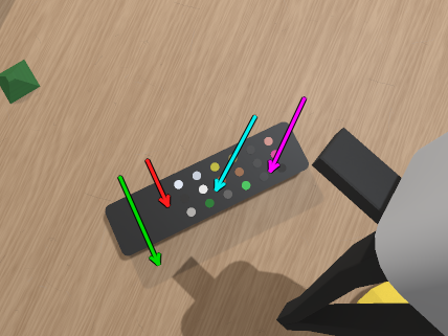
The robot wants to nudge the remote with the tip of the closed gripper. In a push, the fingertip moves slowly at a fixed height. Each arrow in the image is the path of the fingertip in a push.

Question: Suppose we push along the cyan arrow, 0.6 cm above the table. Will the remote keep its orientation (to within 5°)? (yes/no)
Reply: no
